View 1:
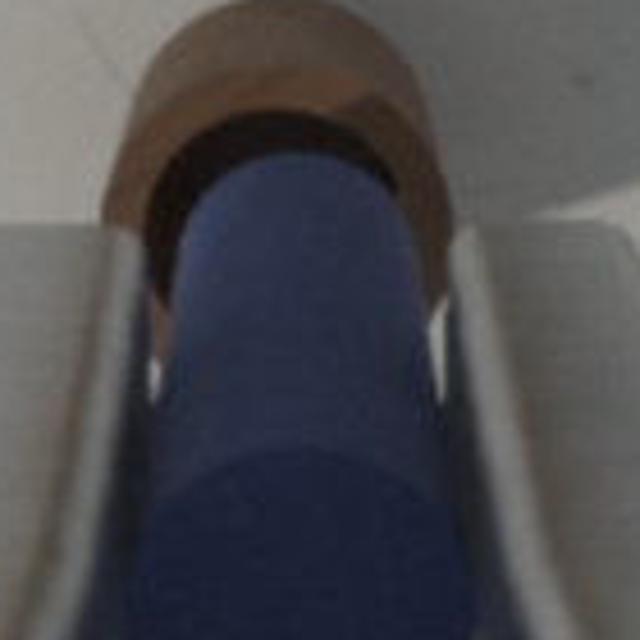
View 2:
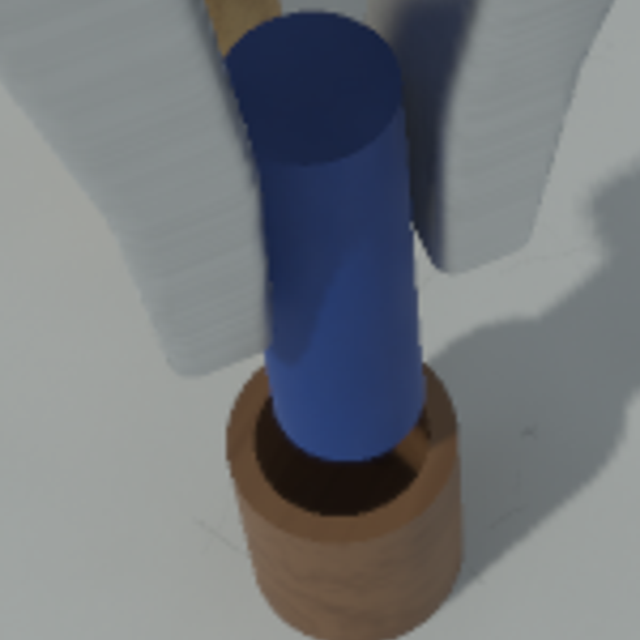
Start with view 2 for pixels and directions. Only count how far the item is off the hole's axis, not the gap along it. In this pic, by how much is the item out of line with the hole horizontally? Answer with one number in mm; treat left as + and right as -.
-1.1 mm
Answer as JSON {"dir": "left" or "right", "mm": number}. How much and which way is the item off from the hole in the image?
{"dir": "right", "mm": 1.1}
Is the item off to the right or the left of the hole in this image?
The right
